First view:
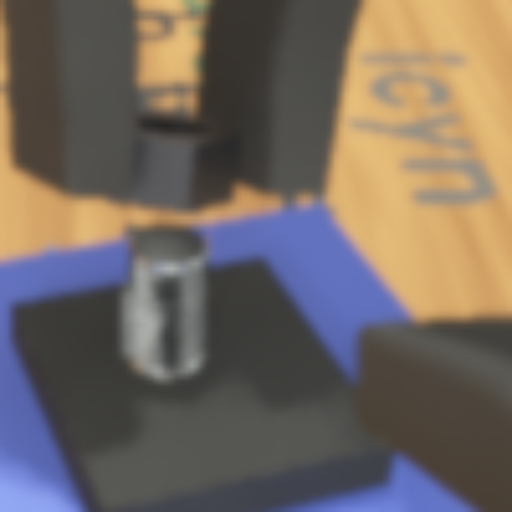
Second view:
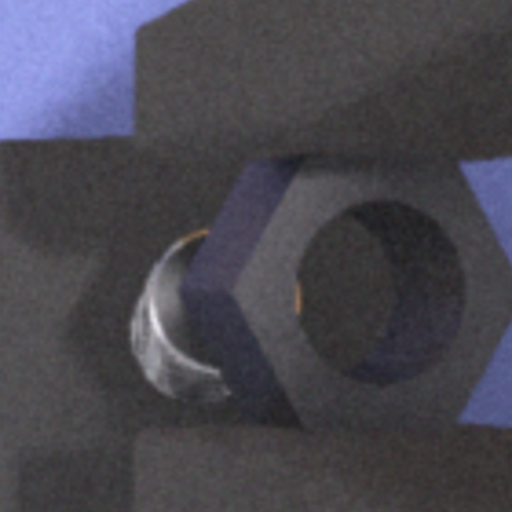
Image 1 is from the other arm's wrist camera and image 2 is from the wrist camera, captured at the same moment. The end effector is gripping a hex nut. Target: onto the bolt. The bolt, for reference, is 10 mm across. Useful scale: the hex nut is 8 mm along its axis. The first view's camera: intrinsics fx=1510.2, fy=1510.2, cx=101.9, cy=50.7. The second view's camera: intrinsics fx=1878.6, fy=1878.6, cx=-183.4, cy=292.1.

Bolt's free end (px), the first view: (169, 244)
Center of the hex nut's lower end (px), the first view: (157, 194)
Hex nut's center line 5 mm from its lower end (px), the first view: (161, 154)
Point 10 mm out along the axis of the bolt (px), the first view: (172, 173)
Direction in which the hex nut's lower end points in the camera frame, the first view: [-0.09, 0.98, 0.16]
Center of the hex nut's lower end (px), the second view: (314, 292)
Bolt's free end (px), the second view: (224, 300)
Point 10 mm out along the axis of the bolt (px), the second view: (243, 272)
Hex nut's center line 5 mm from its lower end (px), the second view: (352, 292)
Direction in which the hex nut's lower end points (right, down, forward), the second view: [-0.20, 0.00, 0.98]
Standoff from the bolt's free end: 4 mm
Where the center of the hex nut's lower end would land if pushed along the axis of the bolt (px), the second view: (304, 302)
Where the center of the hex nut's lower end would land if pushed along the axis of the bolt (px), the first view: (156, 220)
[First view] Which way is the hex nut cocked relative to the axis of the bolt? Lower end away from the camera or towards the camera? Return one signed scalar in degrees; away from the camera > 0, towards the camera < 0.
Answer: -20
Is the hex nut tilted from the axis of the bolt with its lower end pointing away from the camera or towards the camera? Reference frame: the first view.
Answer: Towards
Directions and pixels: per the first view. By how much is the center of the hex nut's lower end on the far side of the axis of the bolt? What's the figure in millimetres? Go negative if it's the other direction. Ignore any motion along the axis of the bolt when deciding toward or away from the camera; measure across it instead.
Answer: 5
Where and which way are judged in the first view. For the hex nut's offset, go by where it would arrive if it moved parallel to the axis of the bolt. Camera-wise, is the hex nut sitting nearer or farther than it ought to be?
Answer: farther
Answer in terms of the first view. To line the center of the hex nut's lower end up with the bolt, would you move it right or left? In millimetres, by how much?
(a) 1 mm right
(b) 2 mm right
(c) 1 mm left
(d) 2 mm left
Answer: b
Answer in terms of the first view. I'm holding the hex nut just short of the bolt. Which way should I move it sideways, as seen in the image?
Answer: Right.
